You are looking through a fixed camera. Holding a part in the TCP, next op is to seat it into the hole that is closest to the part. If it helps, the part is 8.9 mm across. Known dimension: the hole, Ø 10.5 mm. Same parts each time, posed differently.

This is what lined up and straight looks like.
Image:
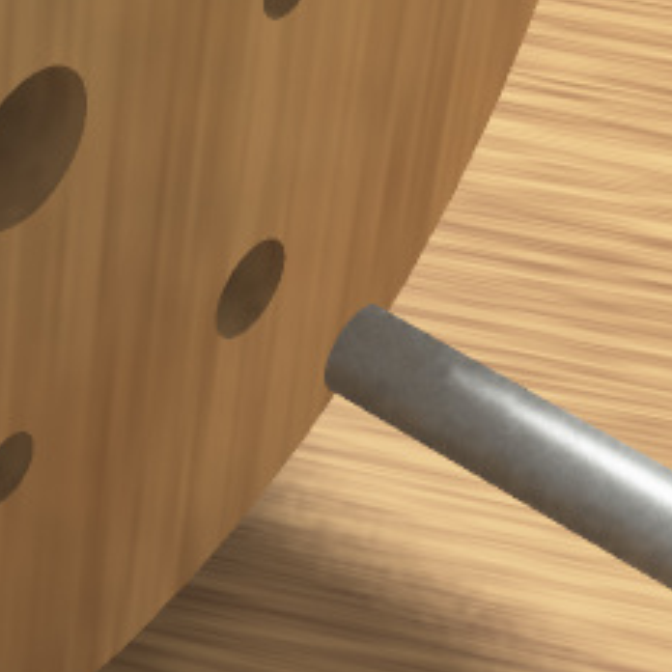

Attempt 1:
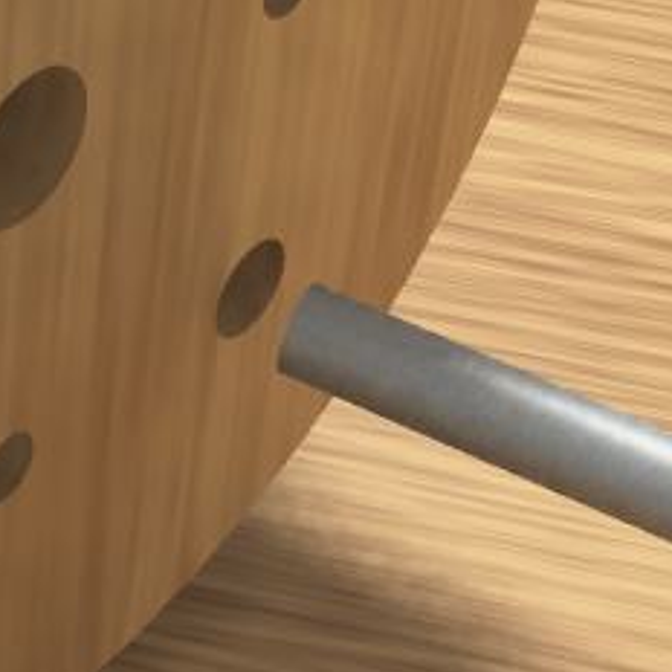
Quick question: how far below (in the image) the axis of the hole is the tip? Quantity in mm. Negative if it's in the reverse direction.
1

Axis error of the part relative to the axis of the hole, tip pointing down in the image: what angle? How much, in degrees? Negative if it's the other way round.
7

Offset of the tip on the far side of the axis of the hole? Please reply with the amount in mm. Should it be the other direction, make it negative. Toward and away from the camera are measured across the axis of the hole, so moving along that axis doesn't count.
-2

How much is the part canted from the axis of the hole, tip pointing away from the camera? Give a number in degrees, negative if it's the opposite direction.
-13
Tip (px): [297, 327]
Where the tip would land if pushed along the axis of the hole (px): [236, 292]

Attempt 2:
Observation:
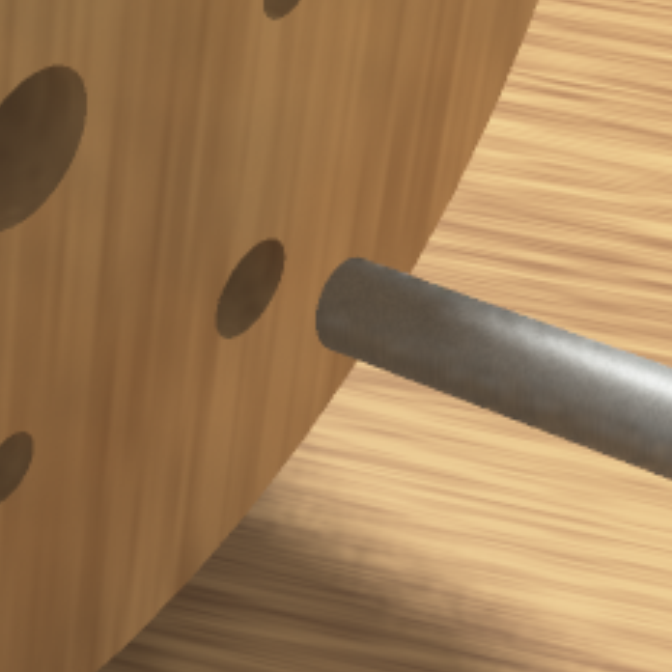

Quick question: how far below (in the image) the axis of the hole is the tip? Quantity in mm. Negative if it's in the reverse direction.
-3

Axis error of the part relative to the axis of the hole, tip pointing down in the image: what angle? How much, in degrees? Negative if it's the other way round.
8

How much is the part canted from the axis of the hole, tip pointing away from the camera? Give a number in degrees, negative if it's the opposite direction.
9
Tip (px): [345, 303]
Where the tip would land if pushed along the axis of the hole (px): [264, 258]

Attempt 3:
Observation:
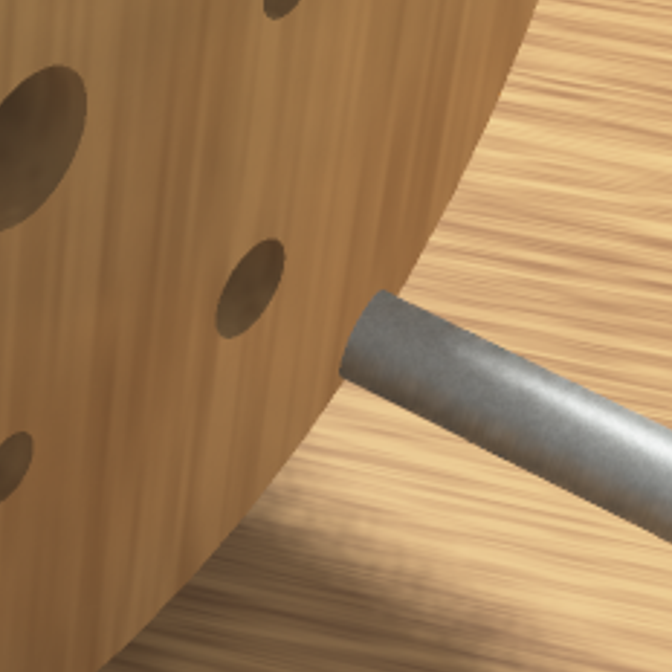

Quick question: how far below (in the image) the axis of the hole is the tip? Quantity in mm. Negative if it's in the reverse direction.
-2

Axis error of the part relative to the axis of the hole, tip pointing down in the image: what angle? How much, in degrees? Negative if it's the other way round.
3

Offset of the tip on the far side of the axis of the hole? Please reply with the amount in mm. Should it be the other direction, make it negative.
-1

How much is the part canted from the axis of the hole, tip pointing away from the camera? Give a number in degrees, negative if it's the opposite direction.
-10
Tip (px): [363, 333]
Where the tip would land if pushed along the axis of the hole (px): [253, 271]

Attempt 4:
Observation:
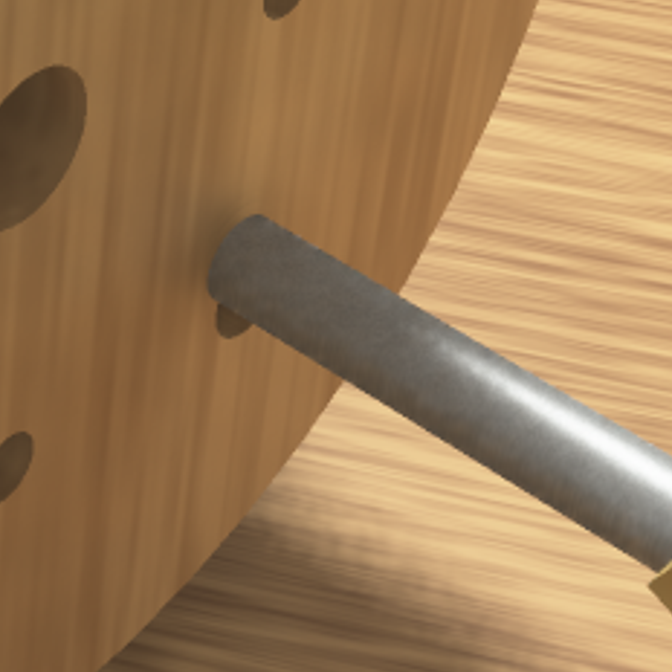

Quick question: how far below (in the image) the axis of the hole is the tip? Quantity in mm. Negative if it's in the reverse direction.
-2

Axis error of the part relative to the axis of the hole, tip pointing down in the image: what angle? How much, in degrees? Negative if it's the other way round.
-1

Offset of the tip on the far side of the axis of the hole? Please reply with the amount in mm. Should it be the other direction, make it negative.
-8

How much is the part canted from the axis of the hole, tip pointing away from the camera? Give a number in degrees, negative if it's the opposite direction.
2
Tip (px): [239, 257]
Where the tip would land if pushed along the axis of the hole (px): [227, 251]

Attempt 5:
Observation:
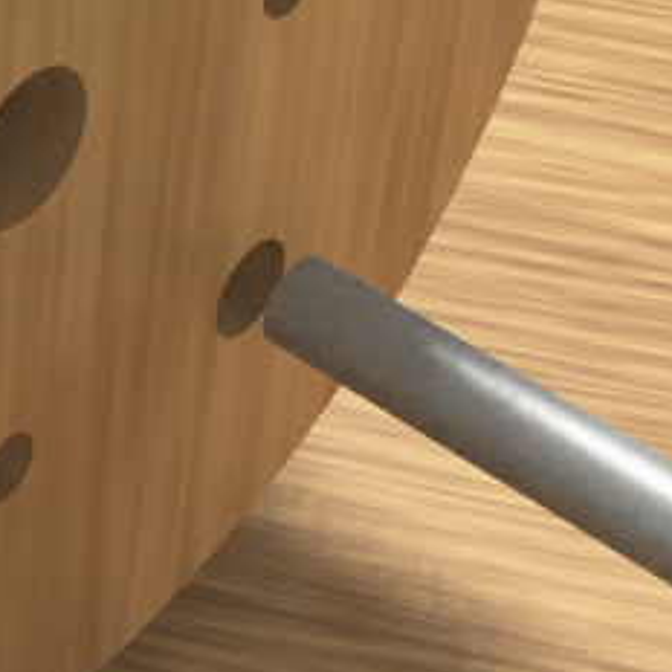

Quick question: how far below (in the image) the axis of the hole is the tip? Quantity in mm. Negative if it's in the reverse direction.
-1

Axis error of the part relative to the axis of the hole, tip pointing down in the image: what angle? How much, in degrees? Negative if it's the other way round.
-1

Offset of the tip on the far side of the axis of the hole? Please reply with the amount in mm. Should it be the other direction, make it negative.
-6

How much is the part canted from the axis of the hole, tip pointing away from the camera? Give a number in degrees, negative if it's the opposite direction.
0
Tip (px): [293, 298]
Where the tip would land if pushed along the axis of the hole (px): [231, 262]

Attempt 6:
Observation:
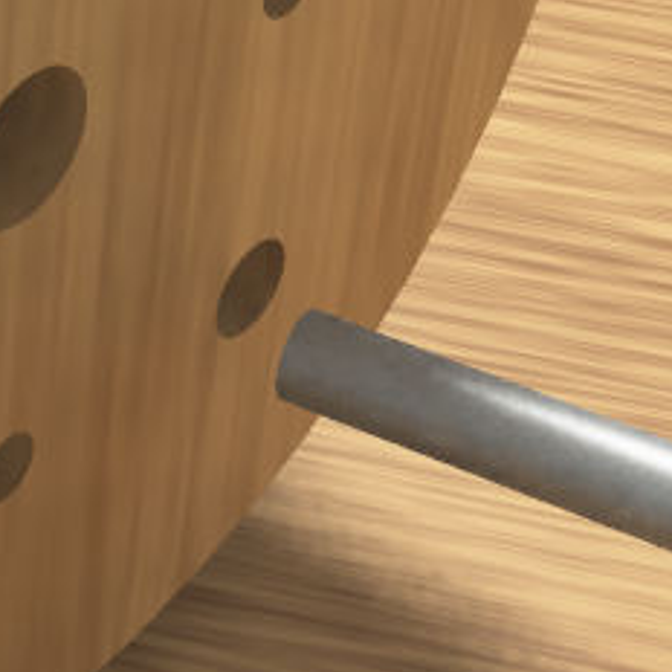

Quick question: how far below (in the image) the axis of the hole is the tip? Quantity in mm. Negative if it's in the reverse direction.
3

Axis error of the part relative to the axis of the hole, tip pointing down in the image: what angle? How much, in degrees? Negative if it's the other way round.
9

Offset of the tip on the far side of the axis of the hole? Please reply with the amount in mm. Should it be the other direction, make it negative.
-2

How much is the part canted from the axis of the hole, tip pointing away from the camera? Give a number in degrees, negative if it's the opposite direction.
-5
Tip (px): [298, 354]
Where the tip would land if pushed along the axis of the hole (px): [227, 313]

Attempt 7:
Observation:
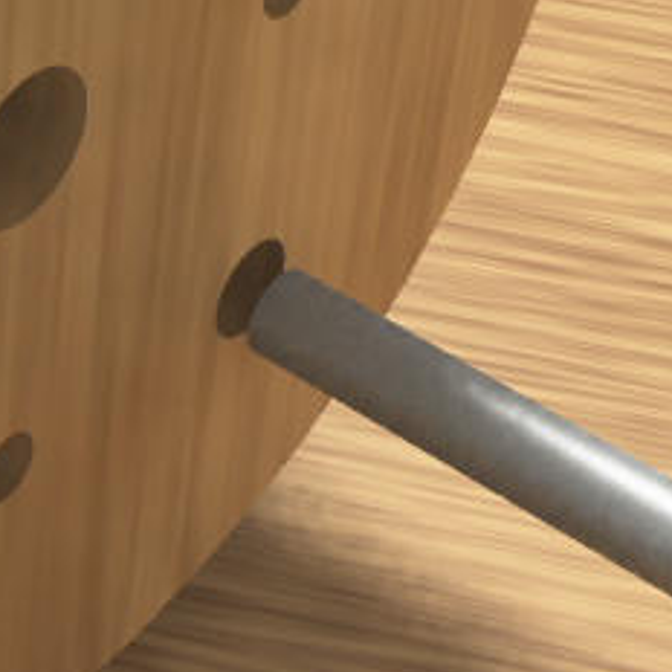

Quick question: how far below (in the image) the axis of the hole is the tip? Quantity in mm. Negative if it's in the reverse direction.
1

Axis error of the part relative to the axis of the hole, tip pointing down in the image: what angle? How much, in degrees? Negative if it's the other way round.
0

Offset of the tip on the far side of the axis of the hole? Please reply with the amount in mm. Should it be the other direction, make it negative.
4

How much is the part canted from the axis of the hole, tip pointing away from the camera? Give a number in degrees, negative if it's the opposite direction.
0
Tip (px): [276, 310]
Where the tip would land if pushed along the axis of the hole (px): [261, 302]
